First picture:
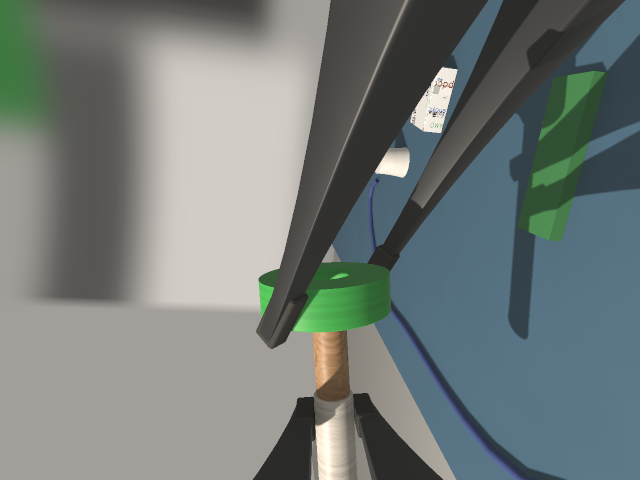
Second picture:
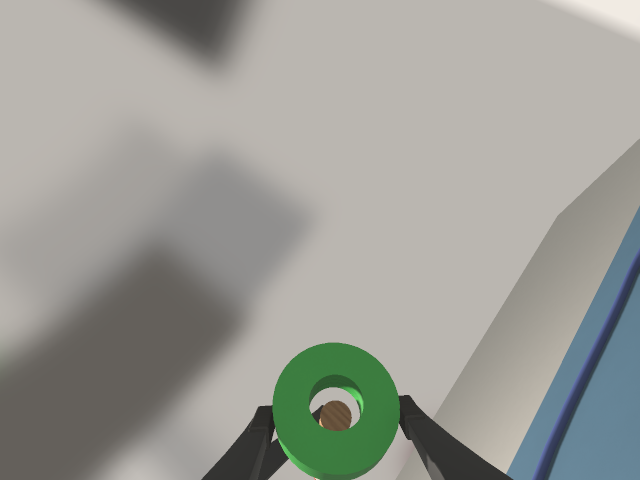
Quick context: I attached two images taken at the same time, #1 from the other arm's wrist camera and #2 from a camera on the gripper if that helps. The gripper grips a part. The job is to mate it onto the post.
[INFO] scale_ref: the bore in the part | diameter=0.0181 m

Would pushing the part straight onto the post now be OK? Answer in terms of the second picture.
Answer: Yes. It's lined up and straight, so push it straight on.
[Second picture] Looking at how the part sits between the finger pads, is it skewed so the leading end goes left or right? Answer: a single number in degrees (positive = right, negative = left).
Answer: -4
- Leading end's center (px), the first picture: [326, 309]
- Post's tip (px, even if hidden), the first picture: [328, 317]
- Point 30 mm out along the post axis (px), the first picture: [323, 226]
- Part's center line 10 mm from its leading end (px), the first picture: [324, 279]
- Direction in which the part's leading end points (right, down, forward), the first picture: [0.06, 0.99, 0.11]
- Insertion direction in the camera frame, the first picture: [0.06, 0.99, 0.11]
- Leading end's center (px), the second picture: [334, 413]
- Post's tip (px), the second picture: [335, 416]
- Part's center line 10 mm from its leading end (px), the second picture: [335, 403]
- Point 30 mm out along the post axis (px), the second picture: [342, 385]
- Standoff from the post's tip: 2.6 mm
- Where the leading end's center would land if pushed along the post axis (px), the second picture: [333, 415]
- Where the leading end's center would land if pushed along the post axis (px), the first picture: [326, 317]
